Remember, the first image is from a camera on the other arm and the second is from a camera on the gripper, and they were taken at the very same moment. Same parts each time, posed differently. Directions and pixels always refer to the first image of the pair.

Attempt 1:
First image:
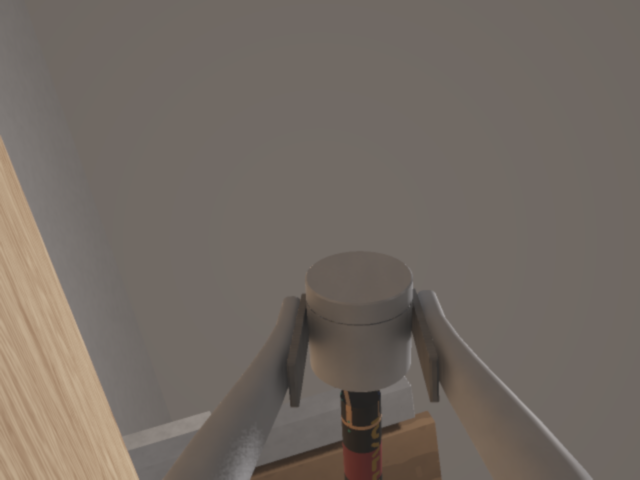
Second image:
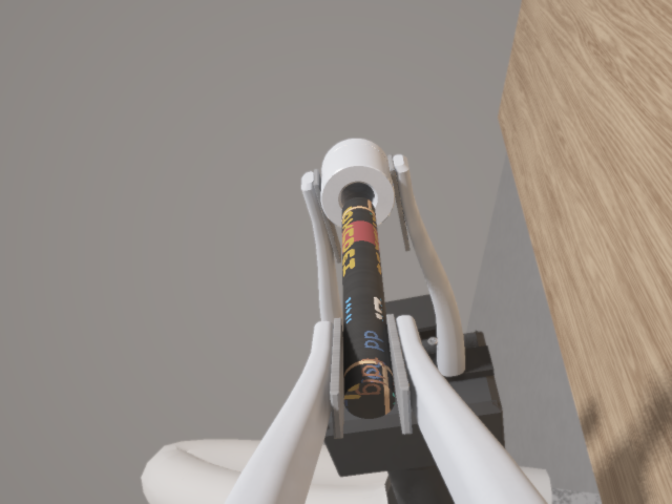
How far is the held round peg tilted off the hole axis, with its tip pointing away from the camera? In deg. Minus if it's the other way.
+1.0
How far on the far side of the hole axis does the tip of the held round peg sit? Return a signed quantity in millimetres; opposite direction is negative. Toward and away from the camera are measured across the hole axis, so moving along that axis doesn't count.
+1.6

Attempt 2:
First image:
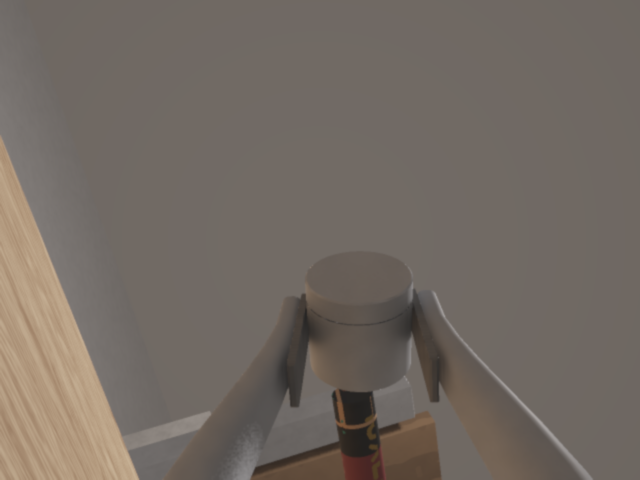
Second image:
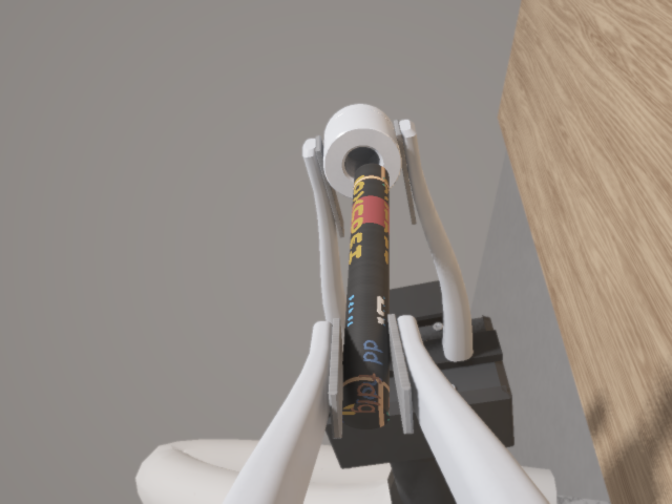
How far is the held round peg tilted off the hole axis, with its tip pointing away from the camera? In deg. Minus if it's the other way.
+13.6
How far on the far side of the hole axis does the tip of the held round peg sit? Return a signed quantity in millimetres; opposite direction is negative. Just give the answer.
-0.4

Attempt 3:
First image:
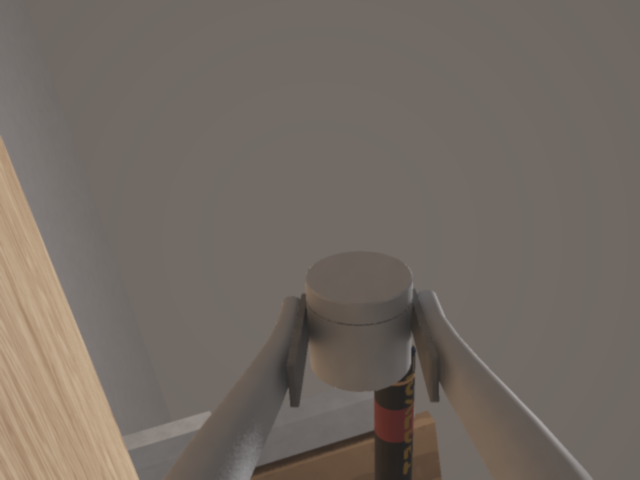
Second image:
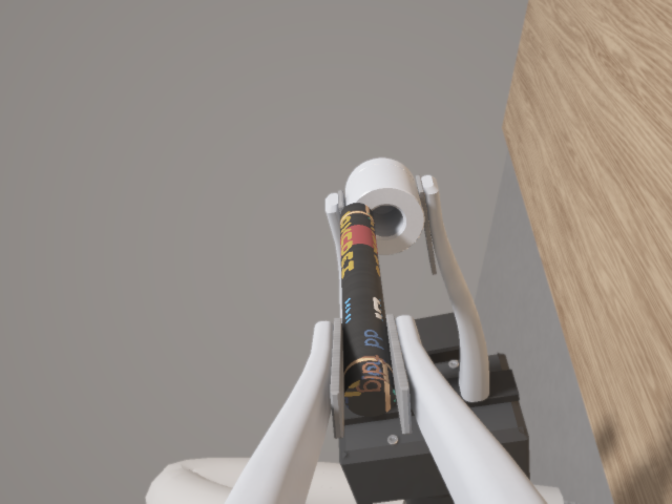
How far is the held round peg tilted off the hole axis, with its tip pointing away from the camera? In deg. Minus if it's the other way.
0.0
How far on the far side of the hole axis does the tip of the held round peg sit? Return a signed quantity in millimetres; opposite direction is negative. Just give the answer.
+4.5

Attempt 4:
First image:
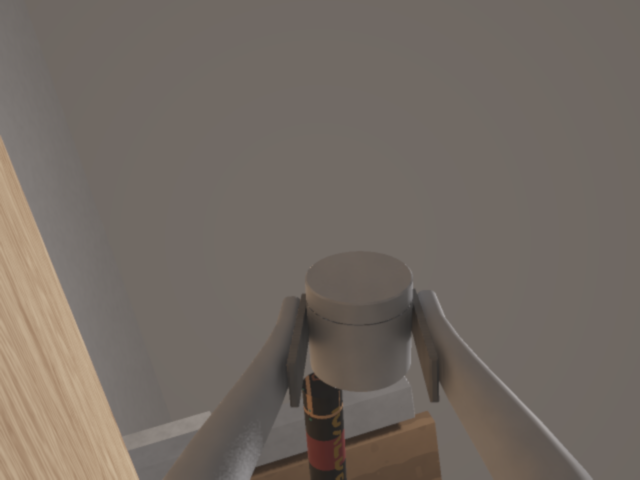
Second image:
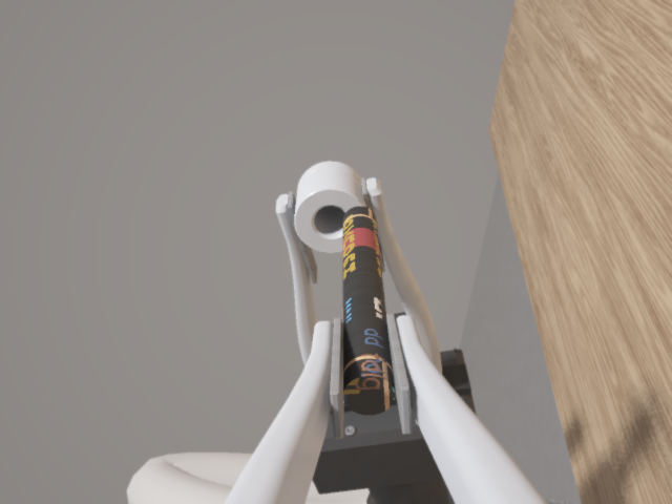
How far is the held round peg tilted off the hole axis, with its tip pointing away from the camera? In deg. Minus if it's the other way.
-1.4
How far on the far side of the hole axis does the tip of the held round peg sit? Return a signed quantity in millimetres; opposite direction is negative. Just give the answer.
+4.4

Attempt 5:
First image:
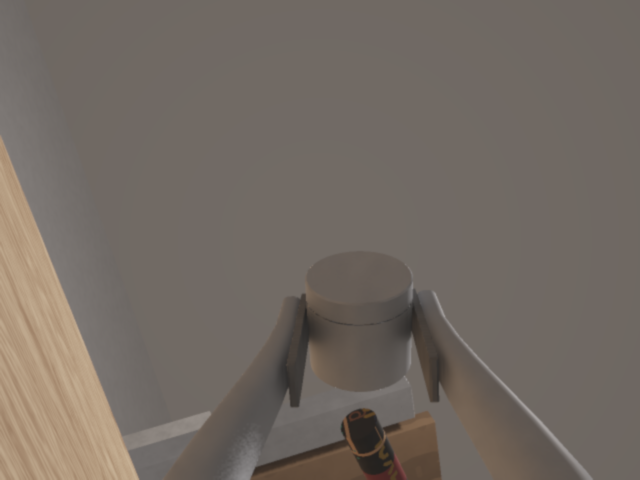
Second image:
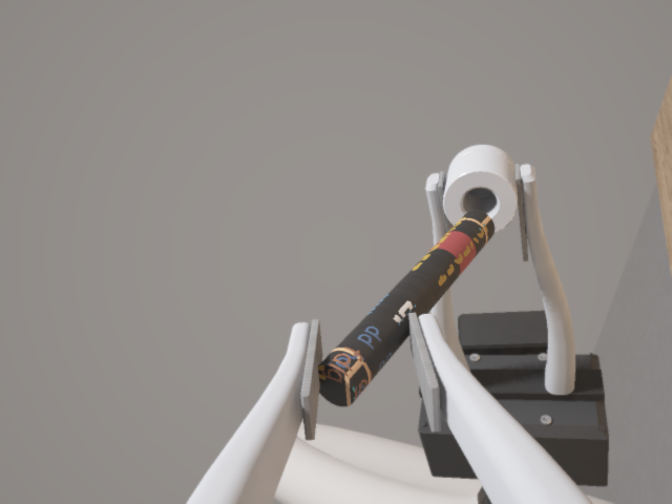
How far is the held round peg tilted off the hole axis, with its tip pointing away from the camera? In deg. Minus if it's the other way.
-3.8
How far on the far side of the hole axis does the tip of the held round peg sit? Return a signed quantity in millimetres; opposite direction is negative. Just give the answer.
+4.9
